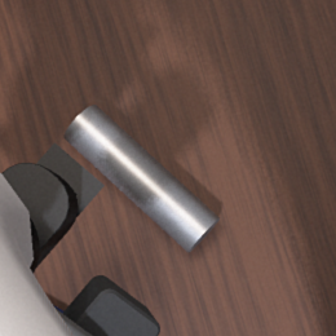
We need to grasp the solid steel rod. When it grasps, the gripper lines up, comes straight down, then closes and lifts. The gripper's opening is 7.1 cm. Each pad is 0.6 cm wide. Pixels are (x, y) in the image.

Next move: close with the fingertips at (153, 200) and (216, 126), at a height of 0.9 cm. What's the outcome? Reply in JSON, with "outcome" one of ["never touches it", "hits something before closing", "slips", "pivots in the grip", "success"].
{"outcome": "hits something before closing"}
